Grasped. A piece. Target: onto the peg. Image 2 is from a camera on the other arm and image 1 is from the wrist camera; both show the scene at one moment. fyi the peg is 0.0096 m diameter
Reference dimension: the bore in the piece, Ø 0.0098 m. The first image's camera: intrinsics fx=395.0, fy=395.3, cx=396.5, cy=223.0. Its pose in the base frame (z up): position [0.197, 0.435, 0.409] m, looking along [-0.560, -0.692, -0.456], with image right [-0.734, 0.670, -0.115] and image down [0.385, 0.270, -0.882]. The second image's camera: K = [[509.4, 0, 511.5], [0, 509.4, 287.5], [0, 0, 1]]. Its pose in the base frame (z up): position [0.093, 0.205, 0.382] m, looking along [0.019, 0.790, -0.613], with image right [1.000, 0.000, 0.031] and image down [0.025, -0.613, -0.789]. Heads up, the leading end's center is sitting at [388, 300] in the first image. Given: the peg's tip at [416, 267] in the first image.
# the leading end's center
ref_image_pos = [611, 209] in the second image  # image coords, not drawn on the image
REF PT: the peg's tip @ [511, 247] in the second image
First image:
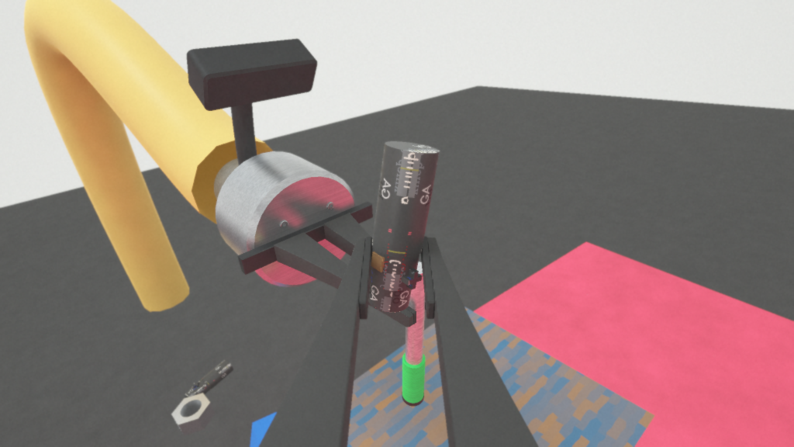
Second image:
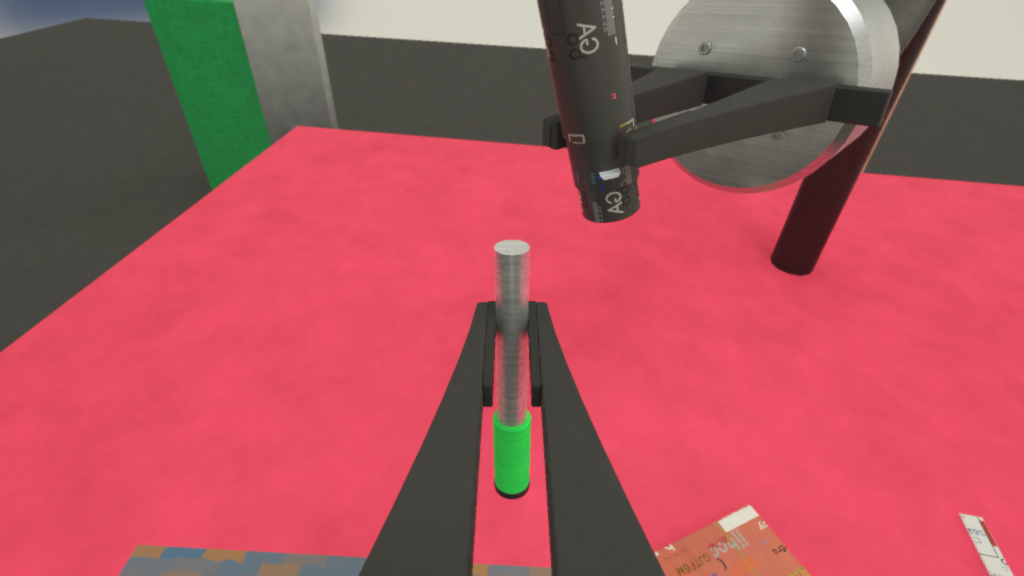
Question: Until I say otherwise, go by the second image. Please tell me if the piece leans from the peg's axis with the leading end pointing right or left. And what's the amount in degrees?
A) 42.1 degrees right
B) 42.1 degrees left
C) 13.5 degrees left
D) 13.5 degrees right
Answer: D
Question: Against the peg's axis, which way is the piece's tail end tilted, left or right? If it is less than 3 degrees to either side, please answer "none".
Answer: left
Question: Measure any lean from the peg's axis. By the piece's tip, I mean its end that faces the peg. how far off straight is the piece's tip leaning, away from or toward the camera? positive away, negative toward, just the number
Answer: +4.3°
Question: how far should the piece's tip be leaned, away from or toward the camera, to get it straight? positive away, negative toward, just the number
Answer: -4.3°
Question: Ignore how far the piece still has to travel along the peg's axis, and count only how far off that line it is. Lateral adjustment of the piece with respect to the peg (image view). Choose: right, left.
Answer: Left
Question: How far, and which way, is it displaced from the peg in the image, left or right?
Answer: 26.7 mm right
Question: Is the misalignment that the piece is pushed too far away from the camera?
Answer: Yes
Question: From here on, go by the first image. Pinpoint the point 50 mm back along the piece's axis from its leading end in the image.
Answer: [407, 178]
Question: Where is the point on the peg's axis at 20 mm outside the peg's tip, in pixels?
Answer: [417, 231]
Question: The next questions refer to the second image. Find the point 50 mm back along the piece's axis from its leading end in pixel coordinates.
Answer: [581, 16]
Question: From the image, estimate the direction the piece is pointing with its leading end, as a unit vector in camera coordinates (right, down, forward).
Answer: [0.24, 0.81, 0.53]
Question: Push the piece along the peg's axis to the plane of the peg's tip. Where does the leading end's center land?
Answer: [609, 228]
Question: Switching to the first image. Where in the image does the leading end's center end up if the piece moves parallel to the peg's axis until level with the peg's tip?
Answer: [388, 311]
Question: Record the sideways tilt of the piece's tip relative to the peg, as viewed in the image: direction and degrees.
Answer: Left, 8.2°
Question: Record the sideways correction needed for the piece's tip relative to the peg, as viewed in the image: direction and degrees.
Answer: Right, 8.2°
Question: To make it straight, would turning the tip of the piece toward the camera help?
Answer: No
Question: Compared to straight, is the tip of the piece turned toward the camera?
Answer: Yes
